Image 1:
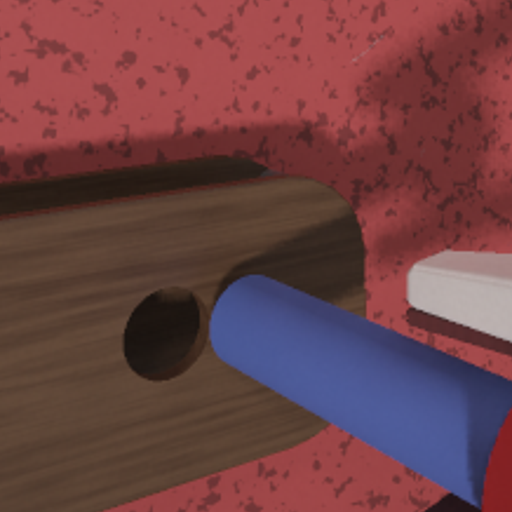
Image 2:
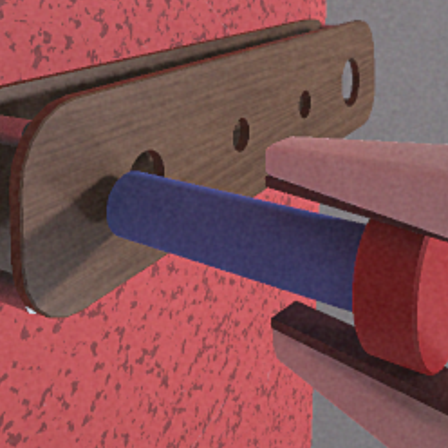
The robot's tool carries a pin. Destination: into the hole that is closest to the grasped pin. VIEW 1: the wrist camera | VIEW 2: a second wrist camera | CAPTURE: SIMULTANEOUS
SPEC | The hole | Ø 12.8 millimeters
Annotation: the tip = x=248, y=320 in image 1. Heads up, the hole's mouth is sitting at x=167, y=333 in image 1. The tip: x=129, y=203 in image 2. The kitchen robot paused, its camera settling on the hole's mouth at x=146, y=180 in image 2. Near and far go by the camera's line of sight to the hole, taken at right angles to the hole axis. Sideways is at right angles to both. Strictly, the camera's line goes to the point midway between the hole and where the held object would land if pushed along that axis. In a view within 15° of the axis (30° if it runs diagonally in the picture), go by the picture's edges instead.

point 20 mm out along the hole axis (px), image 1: x=236, y=383
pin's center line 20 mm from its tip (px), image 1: x=339, y=365
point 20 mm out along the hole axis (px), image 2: x=225, y=196
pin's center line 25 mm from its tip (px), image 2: x=231, y=231
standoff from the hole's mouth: 4 mm
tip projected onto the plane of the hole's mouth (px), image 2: x=114, y=200
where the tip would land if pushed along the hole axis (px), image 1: x=234, y=311

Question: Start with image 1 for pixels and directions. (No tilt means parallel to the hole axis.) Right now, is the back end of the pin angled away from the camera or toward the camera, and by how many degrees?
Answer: Away from the camera, 4 degrees

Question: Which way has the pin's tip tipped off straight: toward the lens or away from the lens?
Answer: Toward the lens, by 4°.

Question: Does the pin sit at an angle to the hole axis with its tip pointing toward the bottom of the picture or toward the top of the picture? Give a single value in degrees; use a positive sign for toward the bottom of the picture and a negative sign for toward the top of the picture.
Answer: 3

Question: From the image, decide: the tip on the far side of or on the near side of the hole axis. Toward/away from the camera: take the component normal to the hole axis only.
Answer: far side

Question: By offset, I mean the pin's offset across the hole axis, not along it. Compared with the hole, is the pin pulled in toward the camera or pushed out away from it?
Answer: Pushed out

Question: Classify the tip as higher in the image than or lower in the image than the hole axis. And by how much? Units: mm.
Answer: 7 mm higher

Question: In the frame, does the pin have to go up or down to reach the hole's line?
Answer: It has to go down in the frame.

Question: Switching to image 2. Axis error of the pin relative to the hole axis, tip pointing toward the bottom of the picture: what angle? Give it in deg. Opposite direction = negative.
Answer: -1
